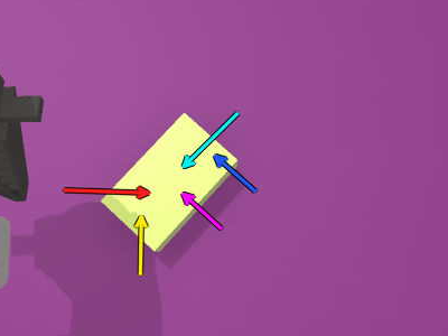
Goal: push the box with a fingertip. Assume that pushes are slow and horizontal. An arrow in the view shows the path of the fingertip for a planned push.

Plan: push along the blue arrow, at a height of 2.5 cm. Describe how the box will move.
It slides, and turns counterclockwise by about 20° (seen from above).
